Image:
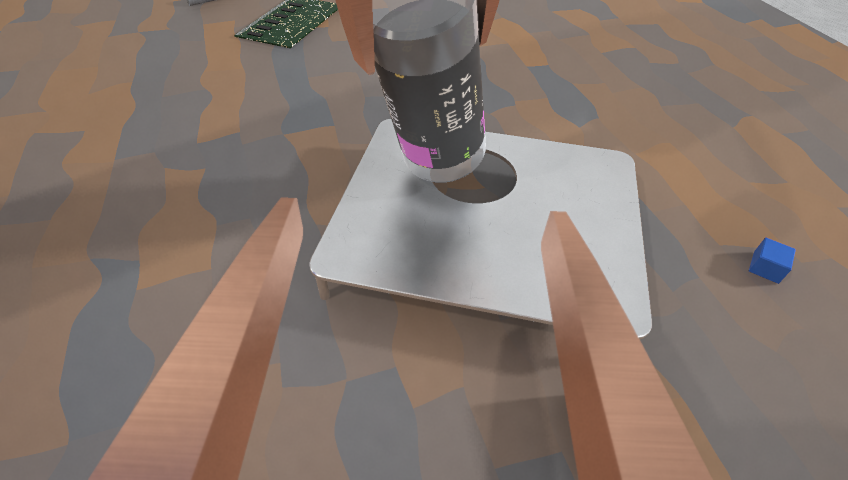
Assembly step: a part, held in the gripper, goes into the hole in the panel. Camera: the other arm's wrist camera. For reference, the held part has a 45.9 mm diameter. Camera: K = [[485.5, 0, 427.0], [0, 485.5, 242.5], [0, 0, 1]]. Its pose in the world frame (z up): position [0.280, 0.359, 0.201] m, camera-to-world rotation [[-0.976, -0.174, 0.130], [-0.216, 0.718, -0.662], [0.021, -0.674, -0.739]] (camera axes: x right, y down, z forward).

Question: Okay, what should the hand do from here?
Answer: Tilt the part's upper end 8° right and 16° away from the camera, pivoting on its bottom. Move the part 17.4 mm right and 1.9 mm towards the camera. Then push it straight in.
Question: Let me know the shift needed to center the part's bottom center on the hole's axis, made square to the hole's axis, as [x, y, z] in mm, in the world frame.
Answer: [-17.5, -0.2, 0.0]
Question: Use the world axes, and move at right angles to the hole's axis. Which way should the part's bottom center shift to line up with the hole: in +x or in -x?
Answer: -x
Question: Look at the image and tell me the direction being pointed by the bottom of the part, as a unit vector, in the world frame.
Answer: [-0.11, -0.28, -0.95]
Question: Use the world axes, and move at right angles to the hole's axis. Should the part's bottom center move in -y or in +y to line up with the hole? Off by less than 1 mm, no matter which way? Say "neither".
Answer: neither
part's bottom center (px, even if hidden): (444, 150)
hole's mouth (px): (473, 173)
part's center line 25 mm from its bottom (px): (438, 119)
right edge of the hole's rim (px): (516, 177)
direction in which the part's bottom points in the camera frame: [0.15, 0.46, 0.88]
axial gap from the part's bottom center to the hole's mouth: 13.4 mm
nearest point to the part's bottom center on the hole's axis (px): (475, 154)
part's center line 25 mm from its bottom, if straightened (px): (446, 110)
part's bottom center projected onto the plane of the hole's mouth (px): (443, 169)
